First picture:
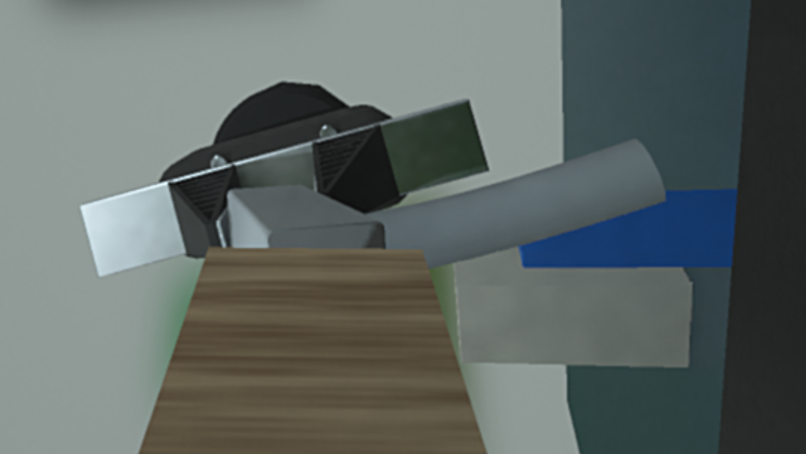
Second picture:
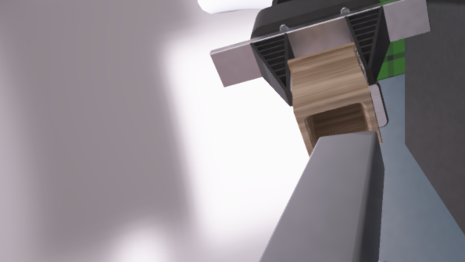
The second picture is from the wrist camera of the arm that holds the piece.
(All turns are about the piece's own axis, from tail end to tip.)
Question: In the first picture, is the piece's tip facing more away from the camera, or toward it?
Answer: Toward
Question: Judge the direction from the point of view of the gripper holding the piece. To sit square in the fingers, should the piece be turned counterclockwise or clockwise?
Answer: Clockwise
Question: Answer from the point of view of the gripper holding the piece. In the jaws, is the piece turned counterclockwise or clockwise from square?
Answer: Counterclockwise
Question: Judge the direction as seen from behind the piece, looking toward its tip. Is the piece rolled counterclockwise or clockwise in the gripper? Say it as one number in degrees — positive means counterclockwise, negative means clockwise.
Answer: 13
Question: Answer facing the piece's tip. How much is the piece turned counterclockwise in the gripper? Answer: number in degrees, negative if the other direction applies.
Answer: -13
